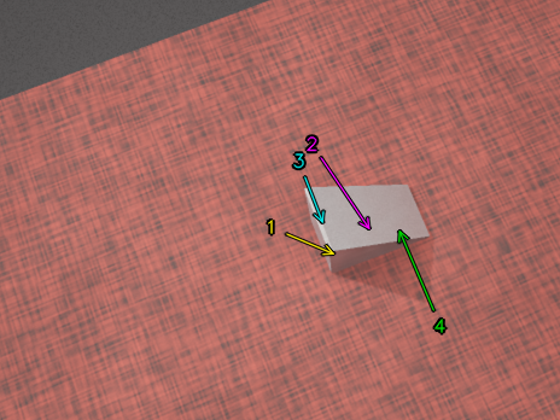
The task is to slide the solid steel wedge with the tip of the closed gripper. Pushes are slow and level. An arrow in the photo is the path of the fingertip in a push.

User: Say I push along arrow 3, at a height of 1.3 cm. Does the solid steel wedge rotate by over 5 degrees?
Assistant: Yes.
